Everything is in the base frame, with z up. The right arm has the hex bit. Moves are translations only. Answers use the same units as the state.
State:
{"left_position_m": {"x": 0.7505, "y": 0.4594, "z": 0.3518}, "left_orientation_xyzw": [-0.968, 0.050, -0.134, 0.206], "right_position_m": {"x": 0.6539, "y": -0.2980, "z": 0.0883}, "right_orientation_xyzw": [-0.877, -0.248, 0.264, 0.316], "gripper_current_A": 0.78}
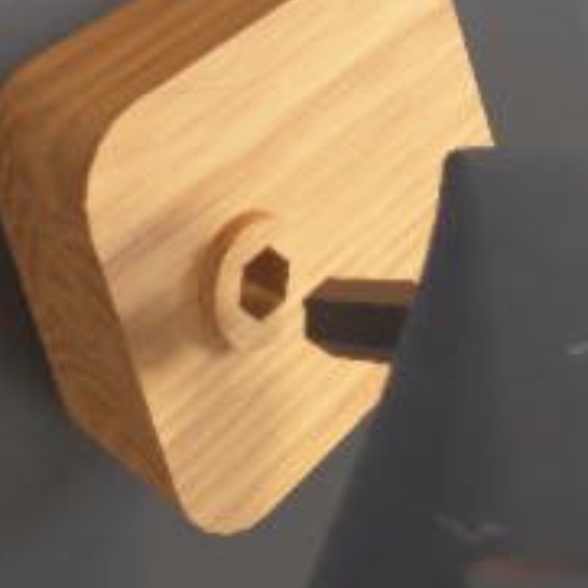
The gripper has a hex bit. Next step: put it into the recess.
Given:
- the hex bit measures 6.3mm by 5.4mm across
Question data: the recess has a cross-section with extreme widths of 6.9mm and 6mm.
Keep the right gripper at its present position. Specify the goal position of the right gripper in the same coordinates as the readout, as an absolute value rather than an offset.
{"x": 0.6539, "y": -0.2980, "z": 0.0883}
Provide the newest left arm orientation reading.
[-0.968, 0.050, -0.134, 0.206]
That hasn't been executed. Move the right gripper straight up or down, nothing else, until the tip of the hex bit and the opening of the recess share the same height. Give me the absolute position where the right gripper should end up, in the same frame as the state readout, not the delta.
{"x": 0.6539, "y": -0.2980, "z": 0.0794}
